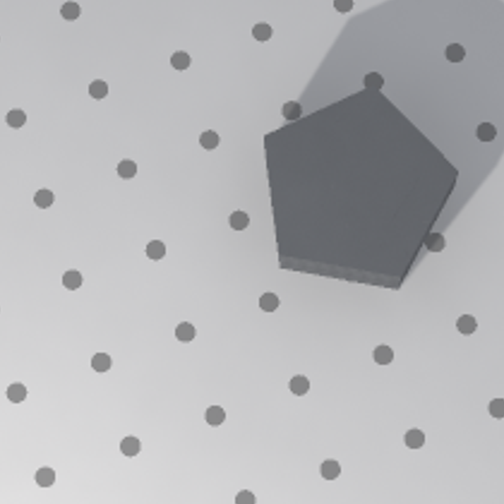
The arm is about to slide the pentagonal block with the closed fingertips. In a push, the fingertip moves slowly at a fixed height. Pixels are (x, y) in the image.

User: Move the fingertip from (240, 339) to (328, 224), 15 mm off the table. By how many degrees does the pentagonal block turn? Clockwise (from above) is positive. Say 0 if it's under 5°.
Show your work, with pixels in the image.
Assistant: In the image, it goes mostly up.
The center of mass is at (354, 191).
The push's line passes through the center of mass.
Pushing up, through the center of mass, slides it with almost no turn.
Answer: 0
